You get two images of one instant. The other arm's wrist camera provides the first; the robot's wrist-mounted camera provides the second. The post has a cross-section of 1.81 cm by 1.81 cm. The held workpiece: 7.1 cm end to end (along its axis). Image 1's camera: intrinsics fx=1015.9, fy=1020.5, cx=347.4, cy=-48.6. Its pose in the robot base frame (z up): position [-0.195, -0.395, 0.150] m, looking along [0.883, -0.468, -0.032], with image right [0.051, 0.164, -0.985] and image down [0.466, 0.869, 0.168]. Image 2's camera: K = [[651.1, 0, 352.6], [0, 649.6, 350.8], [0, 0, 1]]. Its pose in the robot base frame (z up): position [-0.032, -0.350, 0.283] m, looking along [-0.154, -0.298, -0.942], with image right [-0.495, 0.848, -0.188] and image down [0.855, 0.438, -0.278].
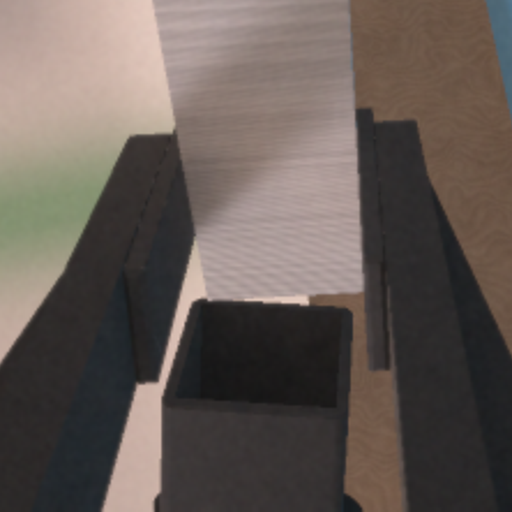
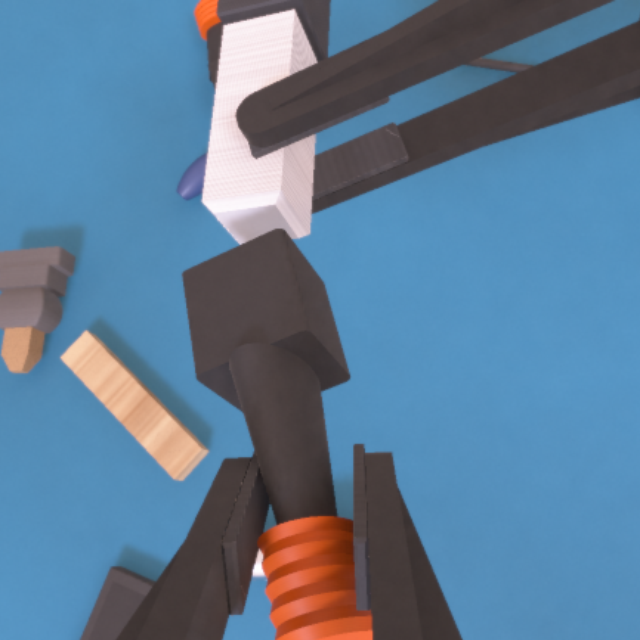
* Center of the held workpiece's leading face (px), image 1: (264, 351)
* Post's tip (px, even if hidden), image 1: (289, 246)
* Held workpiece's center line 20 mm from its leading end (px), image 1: (259, 482)
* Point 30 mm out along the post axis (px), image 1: (306, 396)
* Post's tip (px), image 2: (257, 226)
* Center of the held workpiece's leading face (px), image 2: (256, 278)
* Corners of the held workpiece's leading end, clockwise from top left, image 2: (178, 272), (281, 224), (326, 285), (235, 324)
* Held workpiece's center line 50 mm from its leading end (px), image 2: (305, 509)
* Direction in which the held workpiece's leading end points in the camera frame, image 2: [-0.24, -0.83, 0.51]
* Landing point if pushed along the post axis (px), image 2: (262, 213)
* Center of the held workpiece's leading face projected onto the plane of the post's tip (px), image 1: (252, 268)
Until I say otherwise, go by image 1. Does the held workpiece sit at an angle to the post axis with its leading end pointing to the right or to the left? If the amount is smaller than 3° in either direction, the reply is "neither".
Right
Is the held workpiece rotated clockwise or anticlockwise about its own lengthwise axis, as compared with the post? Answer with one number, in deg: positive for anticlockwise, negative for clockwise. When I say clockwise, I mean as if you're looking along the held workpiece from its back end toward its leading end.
3.4
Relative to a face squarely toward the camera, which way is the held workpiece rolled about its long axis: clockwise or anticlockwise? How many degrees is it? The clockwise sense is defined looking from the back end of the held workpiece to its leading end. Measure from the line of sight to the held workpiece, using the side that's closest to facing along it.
Anticlockwise, 5.1°
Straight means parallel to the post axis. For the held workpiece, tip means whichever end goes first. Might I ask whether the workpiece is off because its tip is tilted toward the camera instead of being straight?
No
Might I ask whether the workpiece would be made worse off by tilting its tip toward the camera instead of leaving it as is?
No
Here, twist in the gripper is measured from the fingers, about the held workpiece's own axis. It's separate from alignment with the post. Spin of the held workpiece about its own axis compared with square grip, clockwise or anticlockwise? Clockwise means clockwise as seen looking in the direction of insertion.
Anticlockwise
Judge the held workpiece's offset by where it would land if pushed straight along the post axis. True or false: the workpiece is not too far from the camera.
True
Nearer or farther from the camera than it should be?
nearer
